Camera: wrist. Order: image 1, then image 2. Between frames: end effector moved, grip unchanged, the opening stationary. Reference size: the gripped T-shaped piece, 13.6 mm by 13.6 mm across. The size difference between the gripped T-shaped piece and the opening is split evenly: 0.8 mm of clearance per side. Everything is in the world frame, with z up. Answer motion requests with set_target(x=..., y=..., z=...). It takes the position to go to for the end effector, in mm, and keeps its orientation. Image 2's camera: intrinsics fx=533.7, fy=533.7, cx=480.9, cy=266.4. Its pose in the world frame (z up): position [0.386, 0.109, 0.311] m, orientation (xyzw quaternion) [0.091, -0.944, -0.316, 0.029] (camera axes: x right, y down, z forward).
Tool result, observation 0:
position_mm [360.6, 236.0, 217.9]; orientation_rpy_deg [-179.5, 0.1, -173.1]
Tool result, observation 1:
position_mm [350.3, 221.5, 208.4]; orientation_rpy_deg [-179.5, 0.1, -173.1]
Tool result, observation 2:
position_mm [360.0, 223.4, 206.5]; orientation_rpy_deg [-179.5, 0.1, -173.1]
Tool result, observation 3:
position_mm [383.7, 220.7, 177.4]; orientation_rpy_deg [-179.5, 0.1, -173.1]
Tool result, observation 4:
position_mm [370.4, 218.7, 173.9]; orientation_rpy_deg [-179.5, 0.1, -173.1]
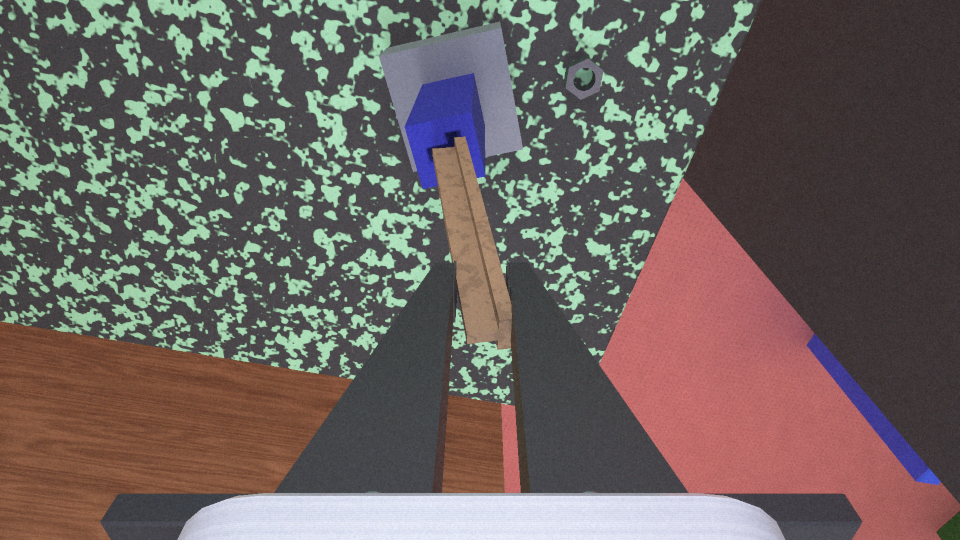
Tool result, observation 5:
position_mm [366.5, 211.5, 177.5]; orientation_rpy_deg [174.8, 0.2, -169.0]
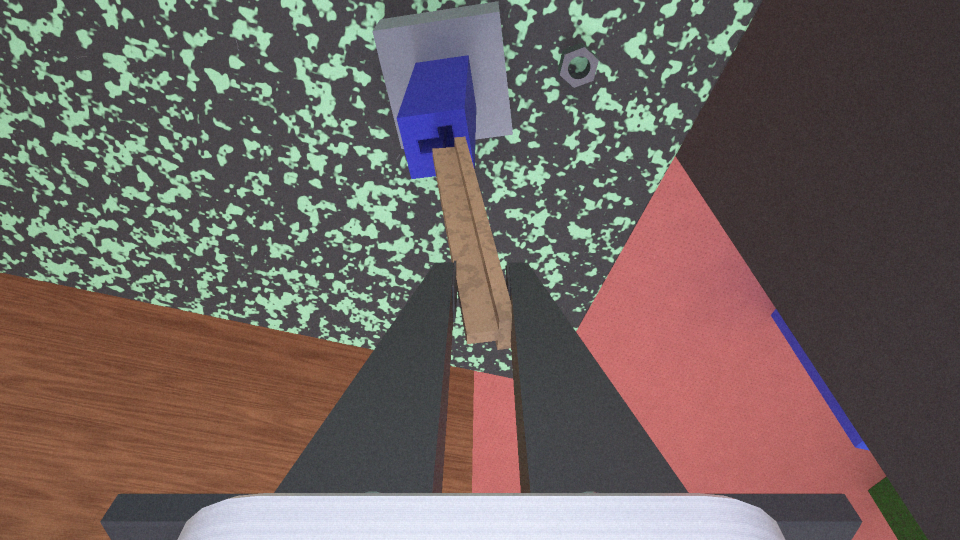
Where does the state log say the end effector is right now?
[366.5, 211.5, 177.5]
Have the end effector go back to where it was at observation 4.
set_target(x=370.4, y=218.7, z=173.9)
